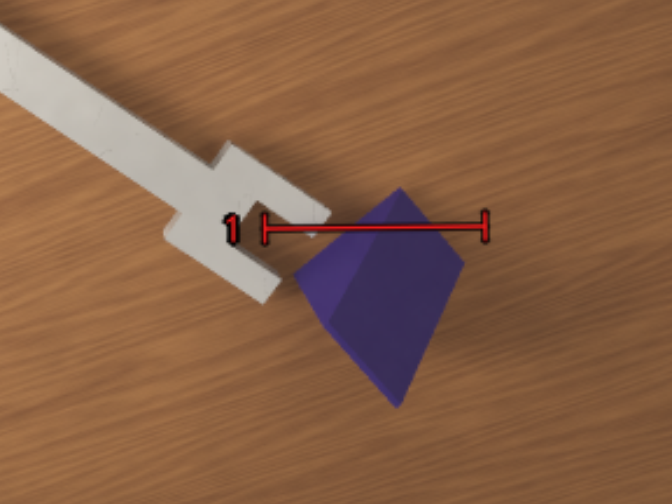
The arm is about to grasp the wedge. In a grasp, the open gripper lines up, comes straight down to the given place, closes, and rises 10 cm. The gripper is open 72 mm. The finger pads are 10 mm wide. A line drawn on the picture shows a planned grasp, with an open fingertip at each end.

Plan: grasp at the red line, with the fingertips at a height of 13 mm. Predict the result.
It slips out of the fingers as they lift.
